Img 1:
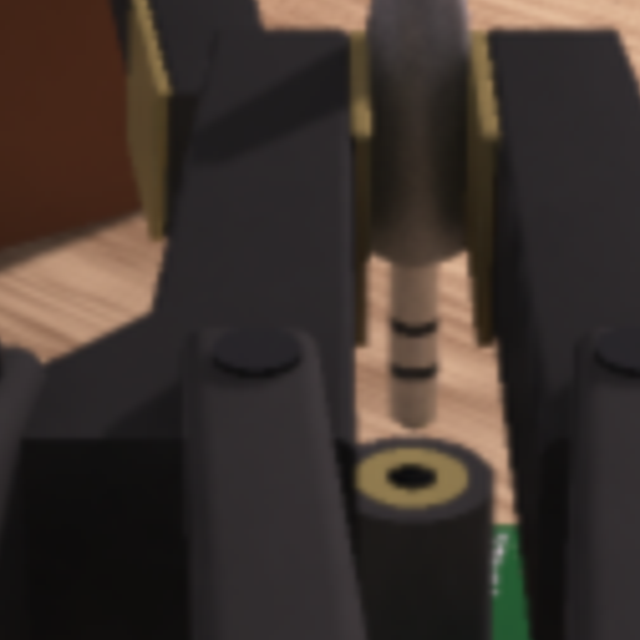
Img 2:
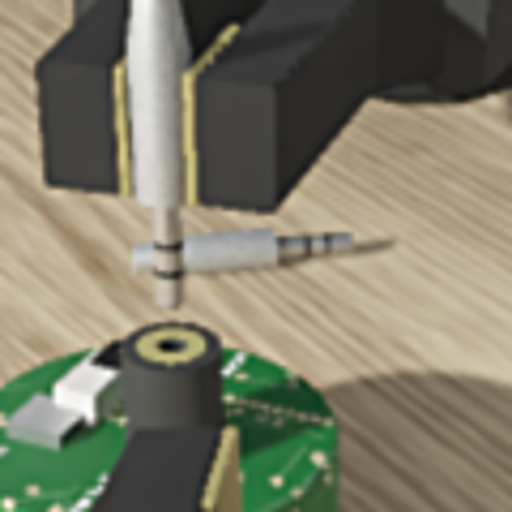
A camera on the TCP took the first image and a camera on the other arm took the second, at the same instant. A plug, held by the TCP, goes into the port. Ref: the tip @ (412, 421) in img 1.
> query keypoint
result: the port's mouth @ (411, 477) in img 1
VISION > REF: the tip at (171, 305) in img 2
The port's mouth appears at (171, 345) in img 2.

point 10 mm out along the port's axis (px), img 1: (413, 355)
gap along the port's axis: 5.1 mm

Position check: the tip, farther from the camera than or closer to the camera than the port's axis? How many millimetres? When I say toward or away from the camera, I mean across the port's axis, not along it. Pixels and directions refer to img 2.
0.7 mm farther
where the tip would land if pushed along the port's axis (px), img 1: (412, 482)
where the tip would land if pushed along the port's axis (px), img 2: (173, 342)
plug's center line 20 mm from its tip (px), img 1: (416, 166)
